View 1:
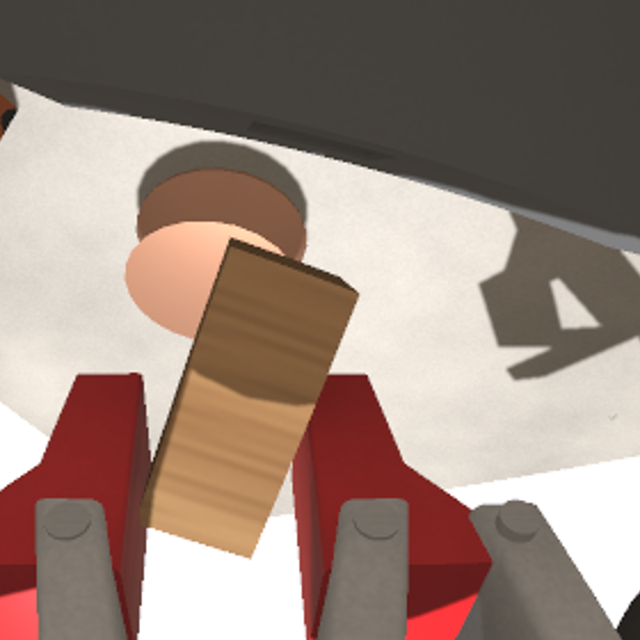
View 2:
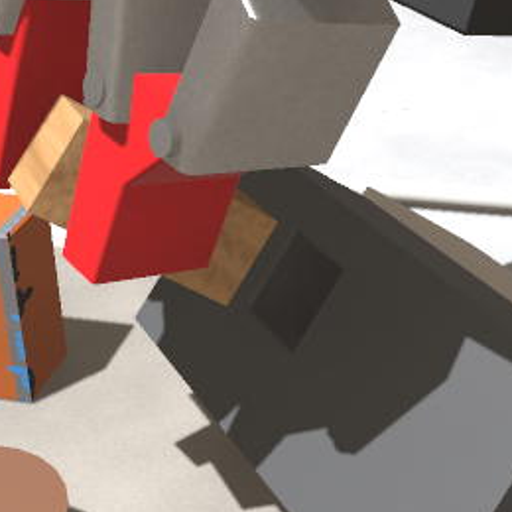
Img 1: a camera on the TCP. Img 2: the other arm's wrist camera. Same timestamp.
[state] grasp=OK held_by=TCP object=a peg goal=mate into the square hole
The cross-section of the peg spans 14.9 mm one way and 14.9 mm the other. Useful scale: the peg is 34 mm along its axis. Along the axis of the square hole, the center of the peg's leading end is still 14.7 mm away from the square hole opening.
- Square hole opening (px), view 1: (315,141)
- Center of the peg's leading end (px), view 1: (290,262)
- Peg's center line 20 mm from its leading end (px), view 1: (233,415)
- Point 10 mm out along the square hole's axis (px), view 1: (296,222)
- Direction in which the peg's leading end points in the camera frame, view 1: [0.33, -0.88, -0.35]
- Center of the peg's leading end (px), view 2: (234,246)
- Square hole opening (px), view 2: (293,289)
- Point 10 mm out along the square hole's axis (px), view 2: (248,269)
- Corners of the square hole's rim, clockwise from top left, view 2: (294,230), (341,270), (290,351), (247,307)
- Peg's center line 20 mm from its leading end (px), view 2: (128,192)
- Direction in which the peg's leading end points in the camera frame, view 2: [0.74, 0.44, 0.50]
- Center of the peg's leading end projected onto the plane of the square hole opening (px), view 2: (300,277)
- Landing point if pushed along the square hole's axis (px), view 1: (319,141)
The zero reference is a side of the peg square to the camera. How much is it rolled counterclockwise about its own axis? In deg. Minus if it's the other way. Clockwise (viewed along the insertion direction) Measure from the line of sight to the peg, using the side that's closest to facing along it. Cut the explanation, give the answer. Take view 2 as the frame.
-9
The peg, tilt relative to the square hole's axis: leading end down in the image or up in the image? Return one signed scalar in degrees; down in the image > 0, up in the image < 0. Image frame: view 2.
2
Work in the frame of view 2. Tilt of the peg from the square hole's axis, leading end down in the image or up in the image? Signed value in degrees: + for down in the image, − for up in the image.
2
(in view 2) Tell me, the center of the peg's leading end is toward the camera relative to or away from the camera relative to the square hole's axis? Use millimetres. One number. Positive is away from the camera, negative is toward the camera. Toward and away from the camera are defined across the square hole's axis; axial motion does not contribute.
-0.6
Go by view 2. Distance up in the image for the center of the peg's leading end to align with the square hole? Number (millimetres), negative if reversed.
-2.3
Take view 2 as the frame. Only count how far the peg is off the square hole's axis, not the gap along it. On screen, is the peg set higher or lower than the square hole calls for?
higher
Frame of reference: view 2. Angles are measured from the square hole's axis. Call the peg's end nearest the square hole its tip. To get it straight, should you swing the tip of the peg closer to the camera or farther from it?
farther
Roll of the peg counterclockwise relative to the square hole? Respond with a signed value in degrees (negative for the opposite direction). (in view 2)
1
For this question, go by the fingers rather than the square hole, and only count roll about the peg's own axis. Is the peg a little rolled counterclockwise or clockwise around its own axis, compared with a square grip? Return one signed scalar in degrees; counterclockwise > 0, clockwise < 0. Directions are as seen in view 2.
0
